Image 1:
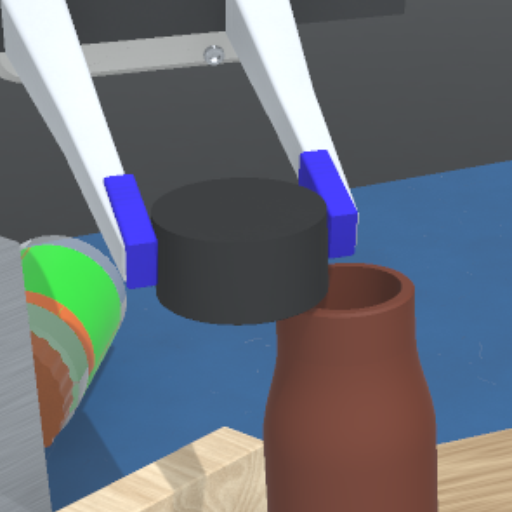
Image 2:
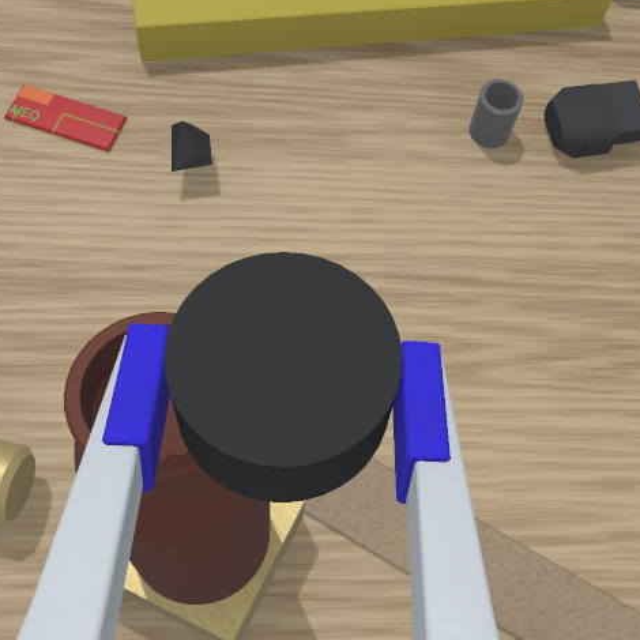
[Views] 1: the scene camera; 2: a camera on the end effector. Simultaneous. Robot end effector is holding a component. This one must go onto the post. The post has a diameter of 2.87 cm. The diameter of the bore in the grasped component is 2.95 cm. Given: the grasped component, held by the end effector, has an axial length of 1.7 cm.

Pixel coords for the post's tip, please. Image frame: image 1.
[344, 287]
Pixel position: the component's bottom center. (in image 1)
[243, 289]
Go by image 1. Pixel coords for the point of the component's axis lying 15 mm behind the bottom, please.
[240, 219]
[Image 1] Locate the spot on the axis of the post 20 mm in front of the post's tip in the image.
[341, 195]
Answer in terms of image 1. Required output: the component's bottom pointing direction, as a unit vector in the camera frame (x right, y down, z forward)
[-0.05, 0.90, 0.43]
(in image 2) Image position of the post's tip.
[155, 390]
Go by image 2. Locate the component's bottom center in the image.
[284, 399]
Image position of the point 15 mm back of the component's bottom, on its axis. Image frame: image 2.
[284, 359]
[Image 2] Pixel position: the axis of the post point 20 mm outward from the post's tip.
[139, 341]
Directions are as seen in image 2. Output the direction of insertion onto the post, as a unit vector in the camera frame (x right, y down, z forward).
[-0.11, 0.42, 0.90]
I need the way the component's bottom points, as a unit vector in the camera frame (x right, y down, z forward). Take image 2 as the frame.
[-0.09, 0.46, 0.88]
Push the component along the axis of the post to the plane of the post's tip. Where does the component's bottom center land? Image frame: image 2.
[284, 404]
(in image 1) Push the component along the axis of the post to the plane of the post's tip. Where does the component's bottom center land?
[243, 300]
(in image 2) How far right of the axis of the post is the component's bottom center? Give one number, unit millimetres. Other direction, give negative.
+20
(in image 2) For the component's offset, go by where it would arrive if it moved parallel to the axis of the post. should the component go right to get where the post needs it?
no
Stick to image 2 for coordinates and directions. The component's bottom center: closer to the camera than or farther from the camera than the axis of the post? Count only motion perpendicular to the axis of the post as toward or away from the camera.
closer
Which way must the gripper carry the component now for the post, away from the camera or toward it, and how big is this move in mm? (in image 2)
Away from the camera, 6 mm.
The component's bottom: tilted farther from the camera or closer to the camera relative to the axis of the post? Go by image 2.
closer
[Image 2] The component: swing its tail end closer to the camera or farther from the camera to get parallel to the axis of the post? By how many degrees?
closer, 3°
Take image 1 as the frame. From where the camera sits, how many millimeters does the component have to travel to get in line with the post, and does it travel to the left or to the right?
20 mm, to the right
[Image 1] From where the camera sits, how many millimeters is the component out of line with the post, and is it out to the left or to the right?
20 mm, to the left
